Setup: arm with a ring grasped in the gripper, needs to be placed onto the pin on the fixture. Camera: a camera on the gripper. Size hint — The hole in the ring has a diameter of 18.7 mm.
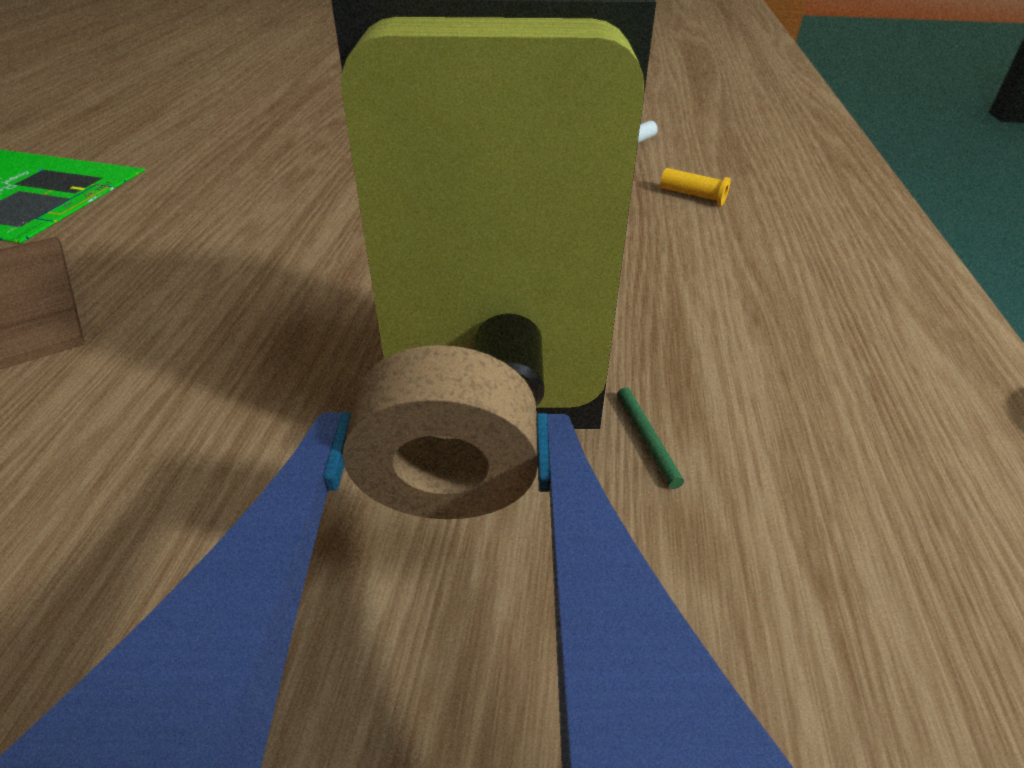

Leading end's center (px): (446, 410)
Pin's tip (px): (507, 395)
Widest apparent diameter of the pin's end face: 60 px
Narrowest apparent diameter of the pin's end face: 44 px
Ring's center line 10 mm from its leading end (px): (442, 447)
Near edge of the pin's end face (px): (510, 372)
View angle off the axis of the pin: 42.1 degrees
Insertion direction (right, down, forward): [0.00, -0.65, 0.76]
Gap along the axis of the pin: 10.8 mm
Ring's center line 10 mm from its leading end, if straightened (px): (442, 445)
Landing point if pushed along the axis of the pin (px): (450, 377)
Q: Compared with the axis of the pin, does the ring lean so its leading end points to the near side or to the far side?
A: Near side
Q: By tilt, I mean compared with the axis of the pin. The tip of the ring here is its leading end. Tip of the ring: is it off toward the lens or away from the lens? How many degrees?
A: Toward the lens, 4.7°
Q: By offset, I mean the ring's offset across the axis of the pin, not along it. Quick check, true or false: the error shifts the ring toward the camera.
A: True
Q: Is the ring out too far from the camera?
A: No
